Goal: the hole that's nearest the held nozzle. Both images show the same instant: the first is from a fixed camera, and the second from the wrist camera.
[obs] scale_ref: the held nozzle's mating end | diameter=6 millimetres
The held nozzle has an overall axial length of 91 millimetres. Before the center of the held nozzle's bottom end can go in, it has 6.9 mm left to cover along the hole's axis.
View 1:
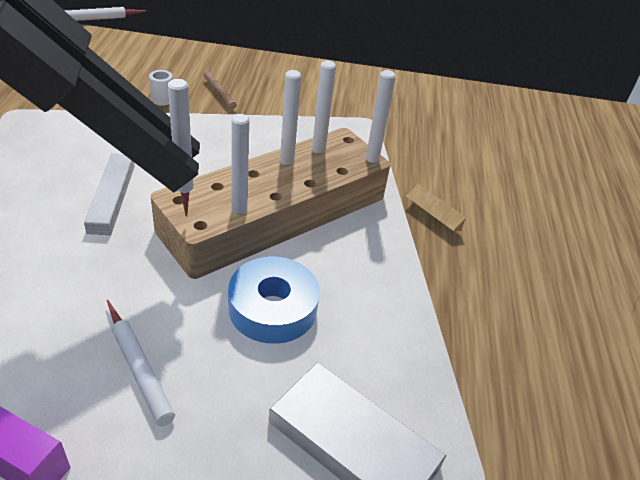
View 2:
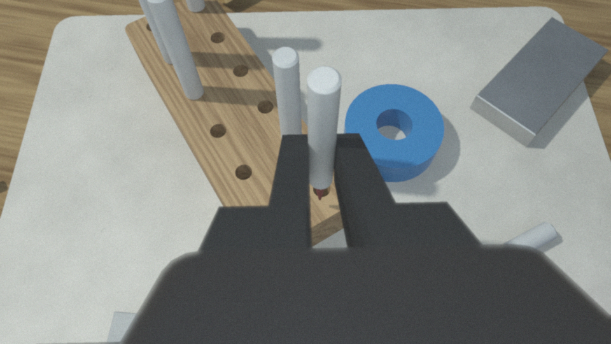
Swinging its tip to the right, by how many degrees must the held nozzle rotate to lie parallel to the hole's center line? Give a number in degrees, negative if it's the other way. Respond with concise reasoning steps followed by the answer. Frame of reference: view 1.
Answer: Tip at x=186, y=215
50 mm back along its center line: x=182, y=148
If it were straight, that would be at x=182, y=148
The difference has a component of 0.0 px to the right
At about 1.82 px/mm, that's 0.0 / 1.82 = 0.0 mm
Its tail end leans asin(0.0 / 50) = 0° that way
=> 0

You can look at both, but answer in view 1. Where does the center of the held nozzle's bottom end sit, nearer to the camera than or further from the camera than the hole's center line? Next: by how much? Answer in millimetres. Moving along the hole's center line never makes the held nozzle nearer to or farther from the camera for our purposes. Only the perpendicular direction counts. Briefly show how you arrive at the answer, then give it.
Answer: View 1: tip at x=186, y=215, hole at x=200, y=225
View 2: tip at x=319, y=199, hole at x=321, y=189
Let g be the gap along the axis, d the offset away from view 1's camera, and s the offset to the right in view 1
s ≈ -8.1 mm
In view 1 it looks 6.3 mm out along the axis: 0.74 g + 0.67 d + 0.01 s = 6.3
In view 2 it looks -0.7 mm across the axis (right is positive): -0.99 d - 0.15 s = -0.7
Solving: g = 6.9 mm, d = 1.9 mm
=> further, 1.9 mm

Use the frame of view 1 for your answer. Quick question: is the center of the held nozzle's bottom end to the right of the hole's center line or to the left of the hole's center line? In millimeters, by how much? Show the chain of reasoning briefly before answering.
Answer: Tip at x=186, y=215, hole at x=200, y=225
Gap along the axis ≈ 6.9 mm
Pushed straight in, it lands at x=187, y=224
Its miss has a component of 13.3 px to the left
Scale that way ≈ 1.64 px/mm
Offset = 13.3 / 1.64 = 8.1 mm
=> left, 8.1 mm
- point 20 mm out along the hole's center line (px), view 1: x=199, y=200
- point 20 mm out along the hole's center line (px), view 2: x=322, y=170
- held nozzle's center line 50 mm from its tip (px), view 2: x=321, y=146
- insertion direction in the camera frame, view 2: [0.01, 0.44, 0.90]
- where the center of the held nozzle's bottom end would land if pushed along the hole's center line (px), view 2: x=319, y=204

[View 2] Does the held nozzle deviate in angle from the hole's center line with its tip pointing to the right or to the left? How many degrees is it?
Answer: 0°
